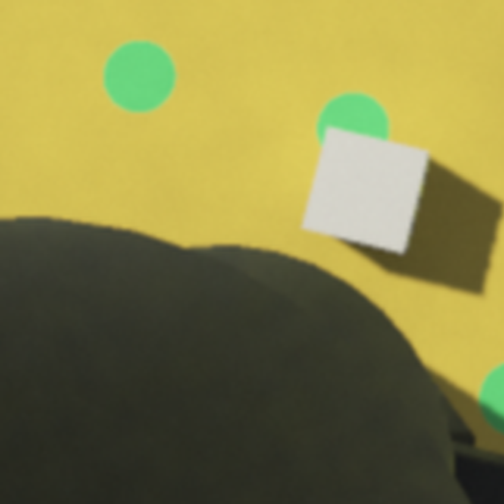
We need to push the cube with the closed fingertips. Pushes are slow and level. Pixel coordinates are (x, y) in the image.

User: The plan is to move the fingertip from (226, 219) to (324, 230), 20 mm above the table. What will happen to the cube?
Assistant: It slides, and turns counterclockwise by about 25° (seen from above).
